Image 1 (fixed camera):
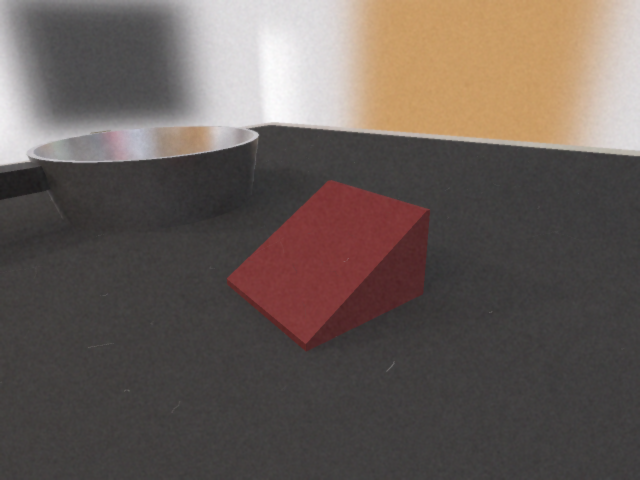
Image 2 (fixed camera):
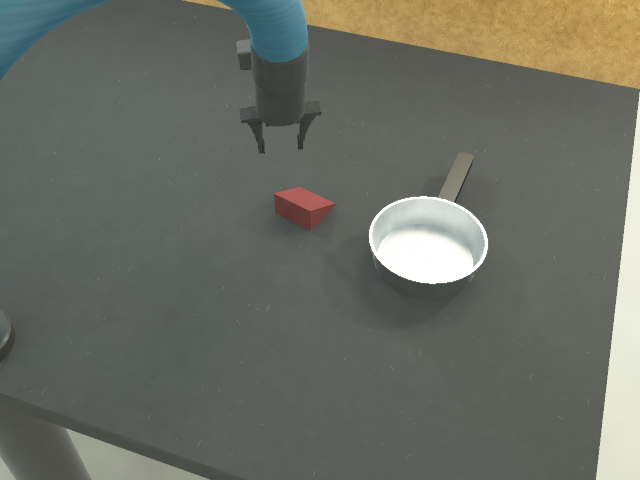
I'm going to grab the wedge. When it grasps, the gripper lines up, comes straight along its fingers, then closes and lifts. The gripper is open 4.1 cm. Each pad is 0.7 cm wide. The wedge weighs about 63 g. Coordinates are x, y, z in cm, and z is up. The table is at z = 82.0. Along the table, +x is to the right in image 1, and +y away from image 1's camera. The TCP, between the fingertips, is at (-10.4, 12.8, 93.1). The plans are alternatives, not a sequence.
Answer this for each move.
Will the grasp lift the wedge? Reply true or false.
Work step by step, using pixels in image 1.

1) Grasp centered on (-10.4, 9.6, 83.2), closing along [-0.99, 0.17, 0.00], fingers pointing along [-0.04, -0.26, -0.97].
Open fingertips: (349, 303) and (476, 312)
Their height above the table: 1.2 cm
Way in: a finger hits the wedge at (349, 292).
Answer: false

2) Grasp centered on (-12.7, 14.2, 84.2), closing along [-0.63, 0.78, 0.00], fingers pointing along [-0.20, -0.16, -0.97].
Open fingertips: (307, 217) and (371, 243)
Their height above the table: 2.2 cm
Way in: a finger hits the wedge at (383, 221).
Answer: false
